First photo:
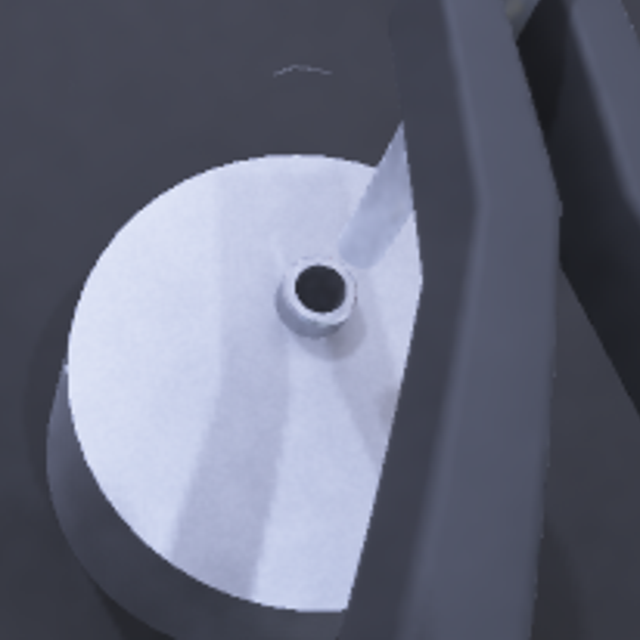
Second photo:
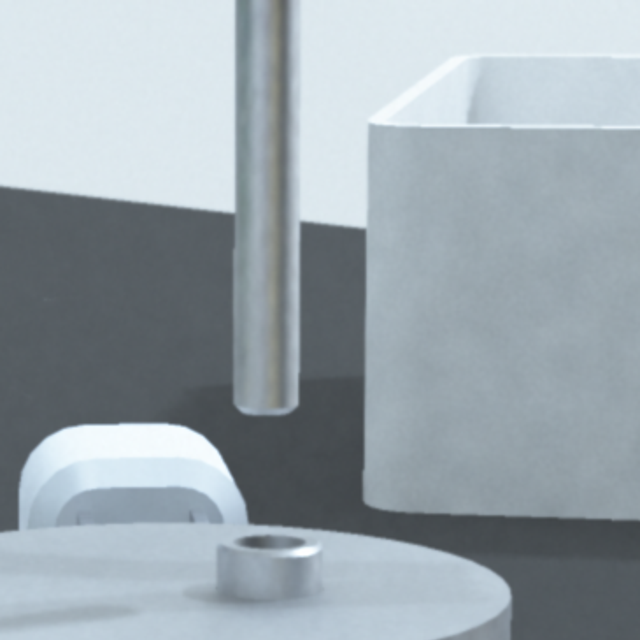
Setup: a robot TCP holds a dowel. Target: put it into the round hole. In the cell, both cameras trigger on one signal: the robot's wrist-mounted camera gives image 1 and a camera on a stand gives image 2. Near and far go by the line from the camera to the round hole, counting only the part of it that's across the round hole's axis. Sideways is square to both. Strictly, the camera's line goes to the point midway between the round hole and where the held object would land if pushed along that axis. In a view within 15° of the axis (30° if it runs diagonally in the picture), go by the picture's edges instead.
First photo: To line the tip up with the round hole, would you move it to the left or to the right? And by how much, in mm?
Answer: left, 1.4 mm
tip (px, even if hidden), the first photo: (359, 248)
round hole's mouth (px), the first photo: (320, 288)
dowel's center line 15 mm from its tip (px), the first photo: (399, 183)
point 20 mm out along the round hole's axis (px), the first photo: (367, 210)
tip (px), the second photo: (266, 411)
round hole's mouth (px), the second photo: (269, 542)
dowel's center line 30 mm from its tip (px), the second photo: (267, 59)
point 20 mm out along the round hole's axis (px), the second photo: (270, 313)
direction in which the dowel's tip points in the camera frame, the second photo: [0.01, 0.98, 0.19]
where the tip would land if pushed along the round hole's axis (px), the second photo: (265, 545)
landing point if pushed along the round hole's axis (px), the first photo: (333, 292)
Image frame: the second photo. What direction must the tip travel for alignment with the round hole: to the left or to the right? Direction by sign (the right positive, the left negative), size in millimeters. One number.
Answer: +0.4
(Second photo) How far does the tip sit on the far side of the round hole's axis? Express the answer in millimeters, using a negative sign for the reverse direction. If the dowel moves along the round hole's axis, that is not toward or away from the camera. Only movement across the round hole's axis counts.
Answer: -1.5
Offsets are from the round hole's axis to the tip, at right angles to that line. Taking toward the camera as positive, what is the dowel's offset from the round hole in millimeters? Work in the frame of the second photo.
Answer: 1.5 mm
